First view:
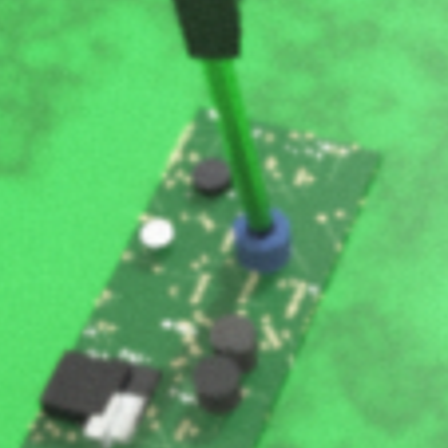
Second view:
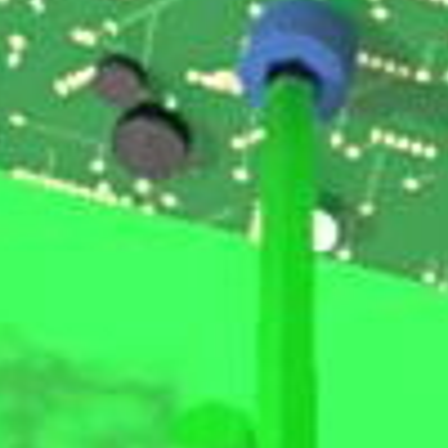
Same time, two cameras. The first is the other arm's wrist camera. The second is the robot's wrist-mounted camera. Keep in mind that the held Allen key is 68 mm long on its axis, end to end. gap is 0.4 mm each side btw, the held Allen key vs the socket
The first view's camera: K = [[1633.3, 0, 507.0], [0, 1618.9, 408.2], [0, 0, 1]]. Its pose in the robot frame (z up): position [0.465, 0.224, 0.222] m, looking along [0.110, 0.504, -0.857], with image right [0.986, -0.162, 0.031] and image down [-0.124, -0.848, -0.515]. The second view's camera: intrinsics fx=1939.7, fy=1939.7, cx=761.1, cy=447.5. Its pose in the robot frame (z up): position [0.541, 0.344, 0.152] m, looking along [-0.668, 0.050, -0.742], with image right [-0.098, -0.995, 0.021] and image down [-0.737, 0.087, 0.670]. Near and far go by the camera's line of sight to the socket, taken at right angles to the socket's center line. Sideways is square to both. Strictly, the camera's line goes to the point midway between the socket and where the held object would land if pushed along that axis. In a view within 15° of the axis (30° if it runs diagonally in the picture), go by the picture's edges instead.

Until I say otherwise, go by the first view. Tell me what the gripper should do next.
Swing the held Allen key's back end 3° to the right and 8° further from the camera, pivoting on its tip. Twist it 20° clockwise, as seen from its back end. Then slide it straight in.
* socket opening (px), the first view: (260, 227)
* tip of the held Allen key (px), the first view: (259, 220)
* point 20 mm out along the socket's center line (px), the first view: (247, 147)
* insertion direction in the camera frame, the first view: [-0.03, 0.52, 0.86]
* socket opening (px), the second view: (293, 83)
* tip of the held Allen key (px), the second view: (289, 95)
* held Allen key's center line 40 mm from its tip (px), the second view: (285, 418)
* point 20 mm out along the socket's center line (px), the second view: (251, 222)
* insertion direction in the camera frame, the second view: [-0.02, -0.67, 0.74]
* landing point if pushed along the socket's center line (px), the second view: (293, 83)
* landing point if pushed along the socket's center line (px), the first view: (260, 227)
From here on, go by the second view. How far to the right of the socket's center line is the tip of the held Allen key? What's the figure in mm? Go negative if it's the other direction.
0.0
